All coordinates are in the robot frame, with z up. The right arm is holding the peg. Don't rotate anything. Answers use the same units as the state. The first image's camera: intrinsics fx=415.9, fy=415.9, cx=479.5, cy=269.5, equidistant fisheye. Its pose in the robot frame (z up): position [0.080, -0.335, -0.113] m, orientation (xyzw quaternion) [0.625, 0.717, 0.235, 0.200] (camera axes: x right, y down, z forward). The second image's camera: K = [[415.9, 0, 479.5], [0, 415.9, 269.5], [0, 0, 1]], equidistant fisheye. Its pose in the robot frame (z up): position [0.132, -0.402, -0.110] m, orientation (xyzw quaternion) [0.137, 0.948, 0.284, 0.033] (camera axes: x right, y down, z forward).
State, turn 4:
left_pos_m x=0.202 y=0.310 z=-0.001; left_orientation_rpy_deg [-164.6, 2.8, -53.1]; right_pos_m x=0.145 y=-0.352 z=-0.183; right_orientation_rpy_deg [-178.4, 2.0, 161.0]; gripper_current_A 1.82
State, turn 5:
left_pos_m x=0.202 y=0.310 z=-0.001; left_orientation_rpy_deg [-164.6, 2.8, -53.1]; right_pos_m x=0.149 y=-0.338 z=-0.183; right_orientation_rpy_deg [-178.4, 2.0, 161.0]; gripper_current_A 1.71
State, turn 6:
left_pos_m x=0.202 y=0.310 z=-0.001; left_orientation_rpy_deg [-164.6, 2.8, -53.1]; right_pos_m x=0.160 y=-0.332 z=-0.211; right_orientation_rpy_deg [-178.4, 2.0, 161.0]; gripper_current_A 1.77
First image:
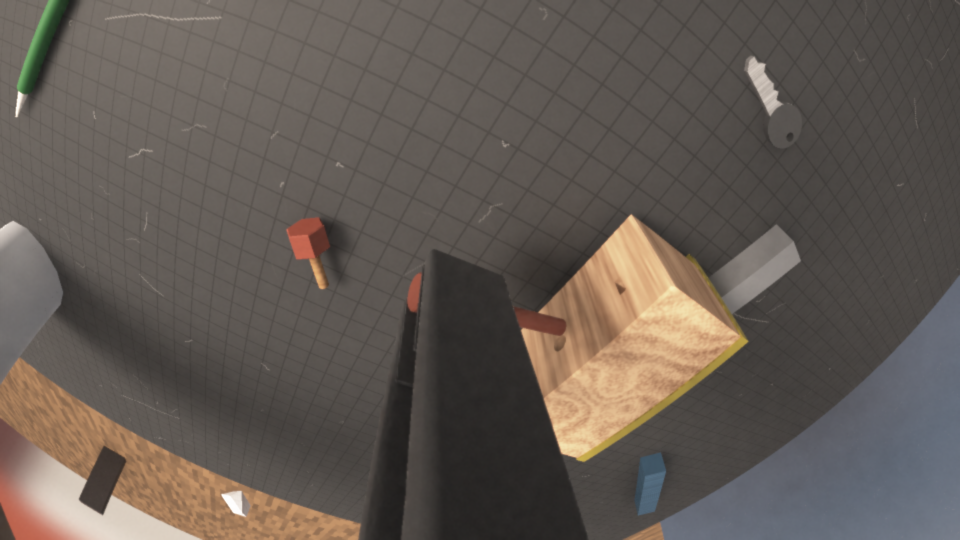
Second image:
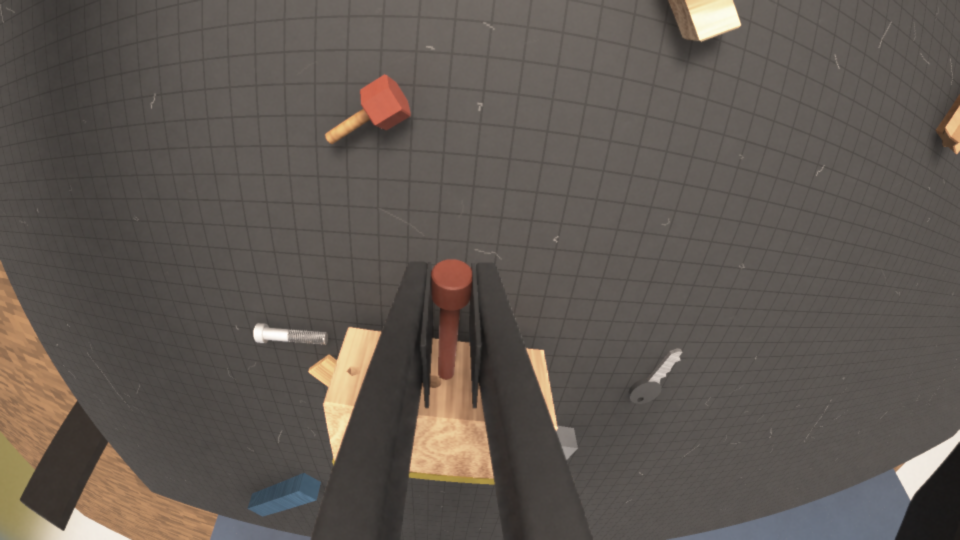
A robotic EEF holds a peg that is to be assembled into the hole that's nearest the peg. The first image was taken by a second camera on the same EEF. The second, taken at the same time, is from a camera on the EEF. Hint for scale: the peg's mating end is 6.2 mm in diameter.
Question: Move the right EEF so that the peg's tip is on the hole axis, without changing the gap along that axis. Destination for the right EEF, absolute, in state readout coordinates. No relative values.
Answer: x=0.164 y=-0.334 z=-0.209
